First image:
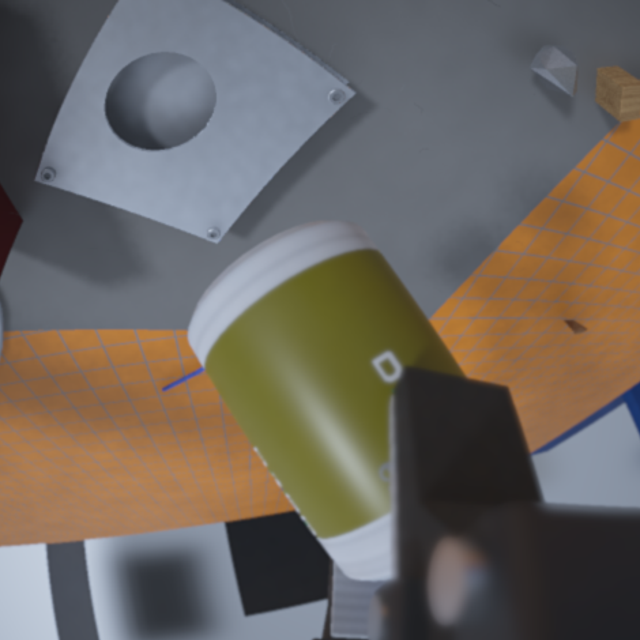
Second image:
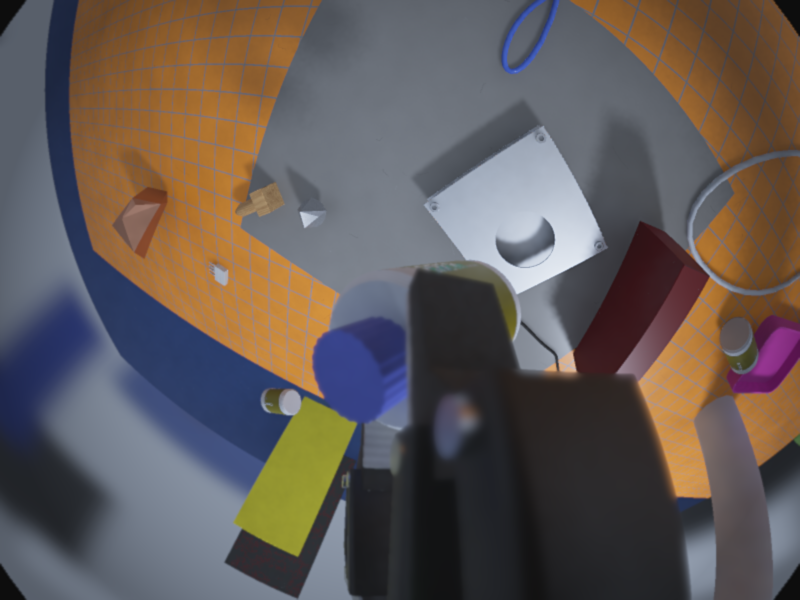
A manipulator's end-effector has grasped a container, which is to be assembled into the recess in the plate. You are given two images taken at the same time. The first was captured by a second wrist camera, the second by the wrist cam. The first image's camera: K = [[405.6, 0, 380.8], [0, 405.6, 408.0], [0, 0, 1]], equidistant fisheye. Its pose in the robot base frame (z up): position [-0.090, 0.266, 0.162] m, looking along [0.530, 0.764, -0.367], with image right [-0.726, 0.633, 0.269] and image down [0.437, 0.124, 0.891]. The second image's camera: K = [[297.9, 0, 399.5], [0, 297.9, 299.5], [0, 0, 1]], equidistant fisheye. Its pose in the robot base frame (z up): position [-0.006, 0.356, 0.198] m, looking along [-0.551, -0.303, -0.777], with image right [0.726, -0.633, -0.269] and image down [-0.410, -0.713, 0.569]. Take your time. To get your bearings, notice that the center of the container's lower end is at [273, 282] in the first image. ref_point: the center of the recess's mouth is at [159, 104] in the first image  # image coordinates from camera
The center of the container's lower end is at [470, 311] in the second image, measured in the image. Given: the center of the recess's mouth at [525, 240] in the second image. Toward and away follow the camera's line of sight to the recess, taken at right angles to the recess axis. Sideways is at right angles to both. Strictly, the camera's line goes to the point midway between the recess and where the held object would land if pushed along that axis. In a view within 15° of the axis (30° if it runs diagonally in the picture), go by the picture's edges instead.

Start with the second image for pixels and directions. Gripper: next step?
Tilt the container's tail end 13.8° right and 25.9° away from the camera, pivoting on its leading end. Shift the container 28.0 mm right and 15.3 mm away from the camera. Then slide it straight in.
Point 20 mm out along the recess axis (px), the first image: [151, 127]
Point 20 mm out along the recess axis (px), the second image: [528, 254]
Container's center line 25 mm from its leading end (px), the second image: [441, 328]
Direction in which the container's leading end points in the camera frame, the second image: [0.56, -0.16, 0.81]
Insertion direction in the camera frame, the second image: [0.27, -0.57, 0.78]
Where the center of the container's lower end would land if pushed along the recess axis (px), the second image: [480, 222]
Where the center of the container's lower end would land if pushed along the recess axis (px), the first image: [249, 96]
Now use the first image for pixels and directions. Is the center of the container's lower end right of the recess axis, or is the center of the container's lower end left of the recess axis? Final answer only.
Right
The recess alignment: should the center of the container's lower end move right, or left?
Left
